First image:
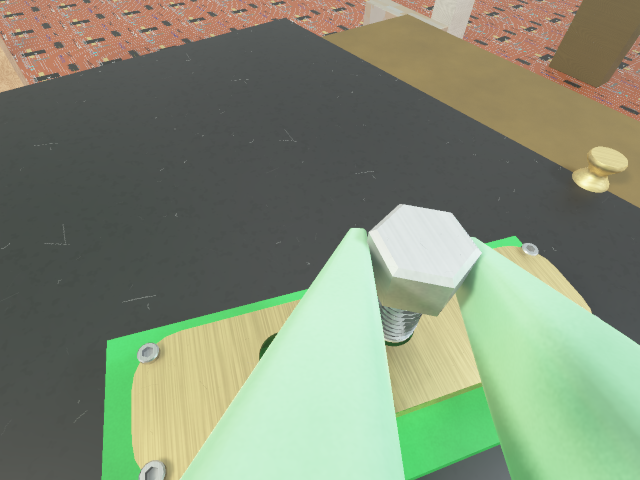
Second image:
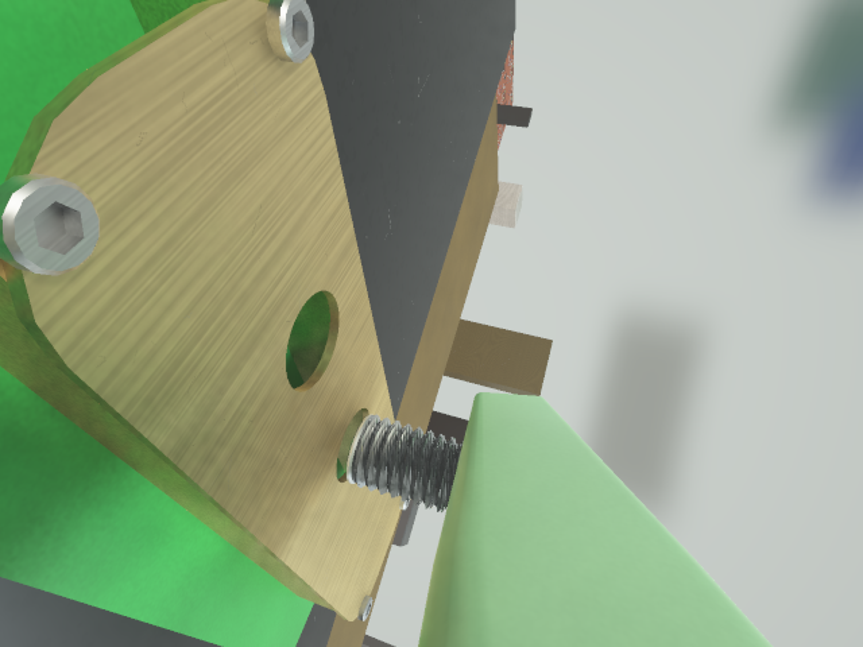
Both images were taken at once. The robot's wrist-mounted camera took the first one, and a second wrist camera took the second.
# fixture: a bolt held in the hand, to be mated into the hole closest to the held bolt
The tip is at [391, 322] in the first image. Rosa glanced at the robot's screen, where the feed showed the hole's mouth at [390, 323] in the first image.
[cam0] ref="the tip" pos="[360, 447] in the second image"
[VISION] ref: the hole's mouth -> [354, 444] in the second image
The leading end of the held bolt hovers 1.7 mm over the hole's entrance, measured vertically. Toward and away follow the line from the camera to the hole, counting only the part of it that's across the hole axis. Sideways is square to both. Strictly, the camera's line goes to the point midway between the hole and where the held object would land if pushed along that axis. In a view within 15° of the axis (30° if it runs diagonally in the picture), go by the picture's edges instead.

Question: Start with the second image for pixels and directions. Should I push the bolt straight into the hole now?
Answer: Yes. It's lined up and straight, so guide it straight in.
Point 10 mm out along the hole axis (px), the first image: [396, 309]
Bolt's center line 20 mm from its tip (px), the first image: [404, 291]
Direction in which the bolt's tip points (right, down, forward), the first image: [-0.04, 0.64, 0.77]
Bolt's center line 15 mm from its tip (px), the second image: [424, 467]
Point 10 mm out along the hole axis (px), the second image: [395, 457]
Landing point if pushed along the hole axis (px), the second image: [353, 445]
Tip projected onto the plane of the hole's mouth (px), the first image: [390, 324]
